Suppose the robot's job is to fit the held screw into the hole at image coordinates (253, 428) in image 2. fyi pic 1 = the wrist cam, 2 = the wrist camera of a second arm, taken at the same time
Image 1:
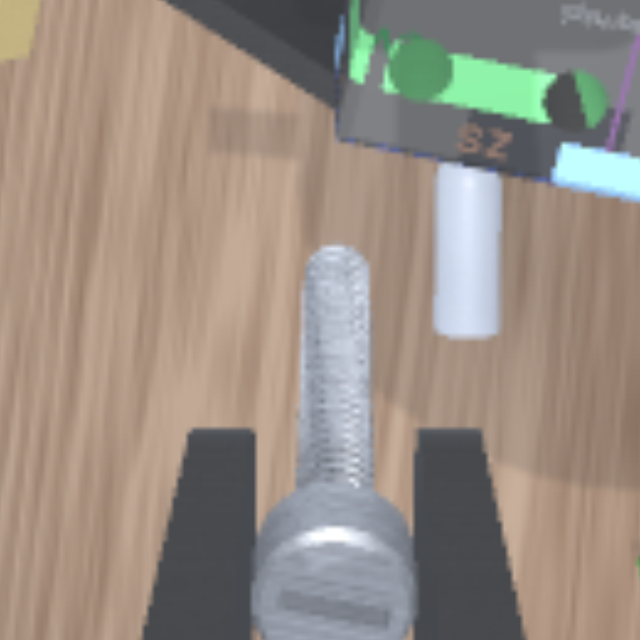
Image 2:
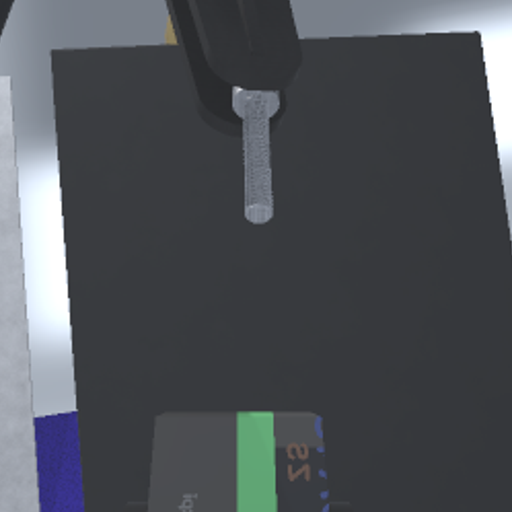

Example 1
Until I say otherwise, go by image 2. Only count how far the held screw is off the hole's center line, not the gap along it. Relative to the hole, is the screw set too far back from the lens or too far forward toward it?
Too far forward toward the lens, 9.1 mm.
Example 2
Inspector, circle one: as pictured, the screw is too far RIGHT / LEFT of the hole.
Right
